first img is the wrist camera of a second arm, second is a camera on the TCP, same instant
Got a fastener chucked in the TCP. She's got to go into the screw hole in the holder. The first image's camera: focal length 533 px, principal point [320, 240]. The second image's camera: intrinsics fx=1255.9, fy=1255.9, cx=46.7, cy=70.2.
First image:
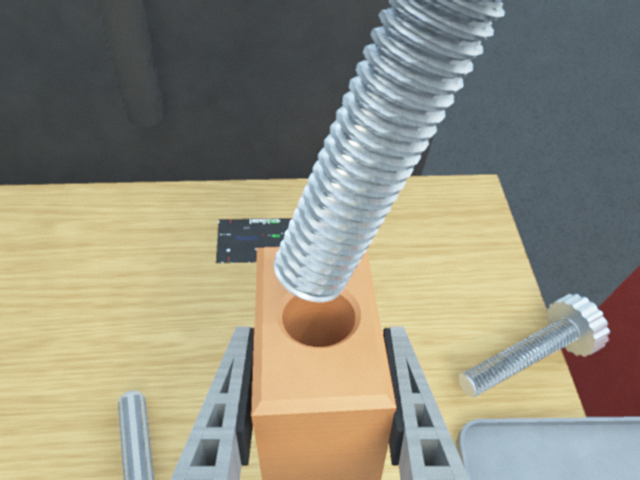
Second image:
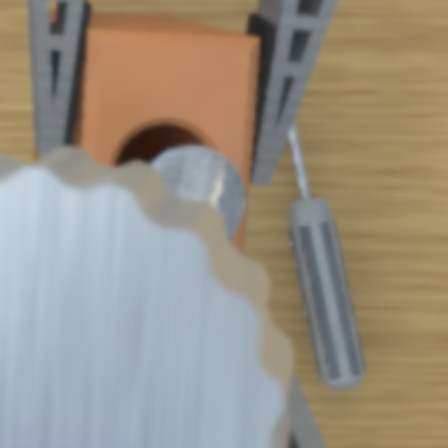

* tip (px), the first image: [308, 274]
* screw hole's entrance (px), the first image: [318, 313]
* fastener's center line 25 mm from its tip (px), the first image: [345, 202]
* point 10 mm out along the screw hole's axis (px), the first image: [319, 289]
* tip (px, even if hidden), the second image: [194, 195]
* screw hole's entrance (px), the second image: [165, 175]
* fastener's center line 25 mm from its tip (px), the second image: [175, 221]
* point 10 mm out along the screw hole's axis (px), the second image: [176, 185]
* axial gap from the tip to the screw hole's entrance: 14 mm
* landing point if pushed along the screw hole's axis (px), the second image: [178, 181]
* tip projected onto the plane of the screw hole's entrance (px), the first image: [309, 310]

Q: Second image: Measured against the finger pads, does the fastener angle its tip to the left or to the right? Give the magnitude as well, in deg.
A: right, 15°

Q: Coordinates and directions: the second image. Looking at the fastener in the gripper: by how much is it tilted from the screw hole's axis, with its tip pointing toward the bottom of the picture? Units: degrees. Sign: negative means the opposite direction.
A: 1

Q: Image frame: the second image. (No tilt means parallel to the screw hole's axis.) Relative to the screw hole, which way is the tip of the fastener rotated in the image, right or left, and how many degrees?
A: Right, 20 degrees

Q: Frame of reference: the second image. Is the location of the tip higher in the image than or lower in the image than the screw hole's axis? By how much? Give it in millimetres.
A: lower, 1 mm

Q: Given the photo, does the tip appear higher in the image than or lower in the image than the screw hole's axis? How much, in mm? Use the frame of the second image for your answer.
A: lower, 1 mm

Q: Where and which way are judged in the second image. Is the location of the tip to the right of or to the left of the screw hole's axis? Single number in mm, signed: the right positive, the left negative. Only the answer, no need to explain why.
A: 3

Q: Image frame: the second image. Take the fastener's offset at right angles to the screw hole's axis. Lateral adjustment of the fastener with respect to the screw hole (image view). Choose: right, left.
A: Left

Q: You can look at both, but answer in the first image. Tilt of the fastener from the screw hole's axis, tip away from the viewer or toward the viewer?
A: toward

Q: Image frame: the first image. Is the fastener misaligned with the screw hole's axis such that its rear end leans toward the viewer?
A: no
